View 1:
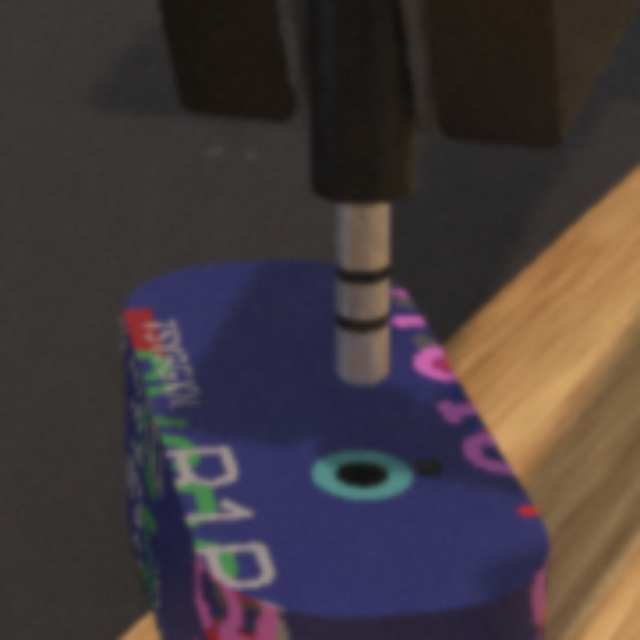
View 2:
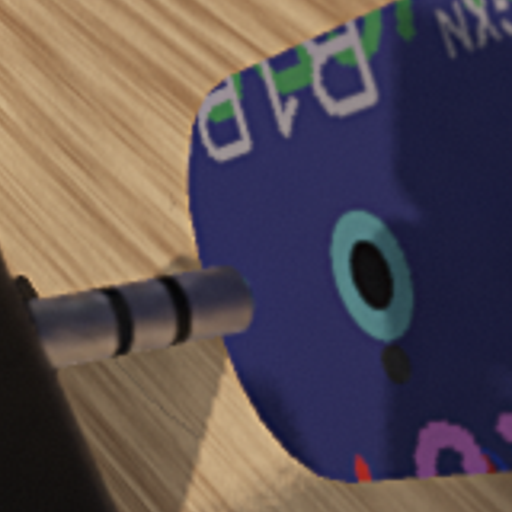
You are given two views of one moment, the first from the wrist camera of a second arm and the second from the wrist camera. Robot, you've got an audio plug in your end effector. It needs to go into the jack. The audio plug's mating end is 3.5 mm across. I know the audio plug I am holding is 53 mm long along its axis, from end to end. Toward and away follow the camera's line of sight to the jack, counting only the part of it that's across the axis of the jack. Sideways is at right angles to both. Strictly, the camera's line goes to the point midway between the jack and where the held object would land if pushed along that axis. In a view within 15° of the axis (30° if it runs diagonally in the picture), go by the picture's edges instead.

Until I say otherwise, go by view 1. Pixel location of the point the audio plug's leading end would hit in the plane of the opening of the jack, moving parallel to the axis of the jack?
x=358, y=479
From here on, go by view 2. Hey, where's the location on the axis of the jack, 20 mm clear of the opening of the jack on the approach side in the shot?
x=48, y=347
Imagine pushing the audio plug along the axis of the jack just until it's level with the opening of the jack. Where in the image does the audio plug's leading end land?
x=363, y=269
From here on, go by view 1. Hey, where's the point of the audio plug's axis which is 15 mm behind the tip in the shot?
x=362, y=172
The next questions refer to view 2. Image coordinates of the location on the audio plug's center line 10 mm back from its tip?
x=78, y=327
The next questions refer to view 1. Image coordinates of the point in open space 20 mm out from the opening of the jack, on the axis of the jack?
x=371, y=211
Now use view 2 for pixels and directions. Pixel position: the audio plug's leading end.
x=240, y=296
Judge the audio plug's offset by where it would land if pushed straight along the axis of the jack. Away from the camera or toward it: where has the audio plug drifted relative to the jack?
Away from it
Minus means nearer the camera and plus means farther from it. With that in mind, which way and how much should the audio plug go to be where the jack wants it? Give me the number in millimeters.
-1 mm
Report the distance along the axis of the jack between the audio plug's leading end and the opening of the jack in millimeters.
8 mm
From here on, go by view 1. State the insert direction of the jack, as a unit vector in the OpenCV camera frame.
[0.00, 0.91, 0.42]
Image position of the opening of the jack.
x=362, y=475
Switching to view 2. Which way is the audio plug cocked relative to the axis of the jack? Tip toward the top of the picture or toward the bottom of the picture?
Down
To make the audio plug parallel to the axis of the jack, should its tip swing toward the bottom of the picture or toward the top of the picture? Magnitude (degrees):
Up, 2°
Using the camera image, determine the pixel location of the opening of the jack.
x=371, y=274
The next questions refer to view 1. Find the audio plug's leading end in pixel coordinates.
x=362, y=378
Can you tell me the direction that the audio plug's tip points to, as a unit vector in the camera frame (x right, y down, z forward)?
[0.03, 0.92, 0.40]
